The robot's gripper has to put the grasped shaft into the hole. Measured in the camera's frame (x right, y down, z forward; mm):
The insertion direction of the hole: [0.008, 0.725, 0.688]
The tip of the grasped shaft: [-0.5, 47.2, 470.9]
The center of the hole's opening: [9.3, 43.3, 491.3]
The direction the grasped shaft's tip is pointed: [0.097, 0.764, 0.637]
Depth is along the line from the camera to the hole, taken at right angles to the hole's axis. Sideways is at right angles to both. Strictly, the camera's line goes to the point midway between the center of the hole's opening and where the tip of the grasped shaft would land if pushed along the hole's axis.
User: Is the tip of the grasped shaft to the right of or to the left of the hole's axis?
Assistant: Left

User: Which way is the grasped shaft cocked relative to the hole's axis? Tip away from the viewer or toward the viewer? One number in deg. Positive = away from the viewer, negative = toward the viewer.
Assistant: -4

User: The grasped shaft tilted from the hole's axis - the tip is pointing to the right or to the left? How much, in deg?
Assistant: Right, 5°

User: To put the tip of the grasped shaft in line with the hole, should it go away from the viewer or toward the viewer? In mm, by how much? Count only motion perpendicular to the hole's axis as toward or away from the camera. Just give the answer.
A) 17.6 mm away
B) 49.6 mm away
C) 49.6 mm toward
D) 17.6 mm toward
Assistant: A
